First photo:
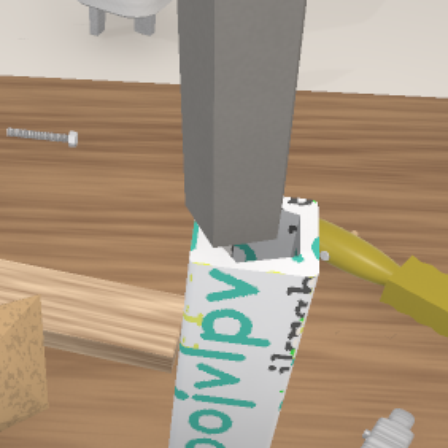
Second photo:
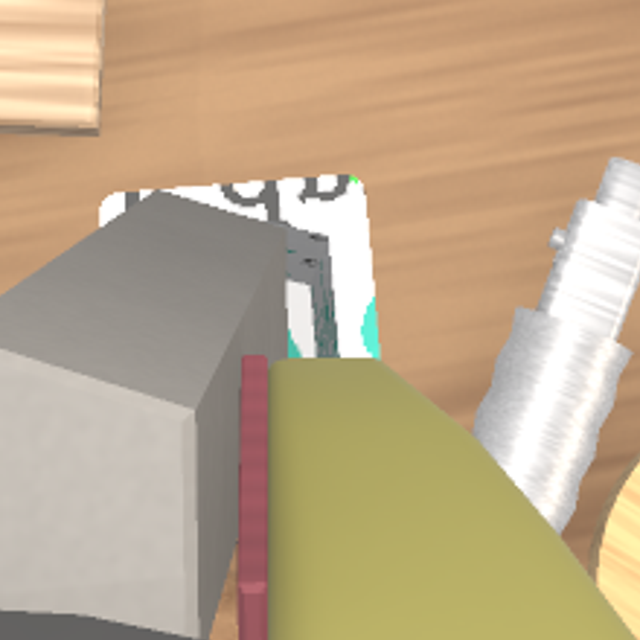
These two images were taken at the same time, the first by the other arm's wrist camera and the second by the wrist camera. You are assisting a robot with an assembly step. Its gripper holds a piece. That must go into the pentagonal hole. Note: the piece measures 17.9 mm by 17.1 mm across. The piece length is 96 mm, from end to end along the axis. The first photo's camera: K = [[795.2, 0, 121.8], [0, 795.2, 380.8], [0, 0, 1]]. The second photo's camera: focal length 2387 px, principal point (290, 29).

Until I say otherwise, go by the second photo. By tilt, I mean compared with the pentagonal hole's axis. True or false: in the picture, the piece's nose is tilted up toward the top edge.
True

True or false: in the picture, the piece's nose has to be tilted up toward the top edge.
False

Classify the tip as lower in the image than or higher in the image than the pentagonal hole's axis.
Higher

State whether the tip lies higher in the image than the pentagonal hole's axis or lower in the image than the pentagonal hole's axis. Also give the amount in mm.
1.0 mm higher

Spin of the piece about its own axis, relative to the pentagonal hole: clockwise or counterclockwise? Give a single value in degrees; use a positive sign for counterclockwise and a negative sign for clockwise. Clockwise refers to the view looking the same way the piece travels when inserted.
-4

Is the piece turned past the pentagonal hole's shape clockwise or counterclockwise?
clockwise

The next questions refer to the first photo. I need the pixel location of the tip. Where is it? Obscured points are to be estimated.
(237, 212)

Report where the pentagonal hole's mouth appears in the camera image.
(256, 230)

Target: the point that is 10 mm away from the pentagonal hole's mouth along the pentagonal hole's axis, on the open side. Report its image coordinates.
(264, 184)

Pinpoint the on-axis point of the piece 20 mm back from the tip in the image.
(241, 127)

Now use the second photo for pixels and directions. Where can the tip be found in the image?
(194, 296)

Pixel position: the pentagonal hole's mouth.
(241, 310)

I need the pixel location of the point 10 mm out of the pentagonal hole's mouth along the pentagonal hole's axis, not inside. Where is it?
(242, 299)

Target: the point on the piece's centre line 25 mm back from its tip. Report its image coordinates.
(167, 334)

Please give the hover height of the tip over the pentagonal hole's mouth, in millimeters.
2.6

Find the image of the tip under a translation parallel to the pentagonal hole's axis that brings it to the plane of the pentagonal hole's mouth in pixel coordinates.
(195, 299)

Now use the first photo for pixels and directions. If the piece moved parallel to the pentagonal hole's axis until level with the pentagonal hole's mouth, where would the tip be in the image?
(235, 223)

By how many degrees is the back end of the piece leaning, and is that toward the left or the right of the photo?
4°, toward the left.

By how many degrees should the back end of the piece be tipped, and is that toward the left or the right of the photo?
4°, toward the right.
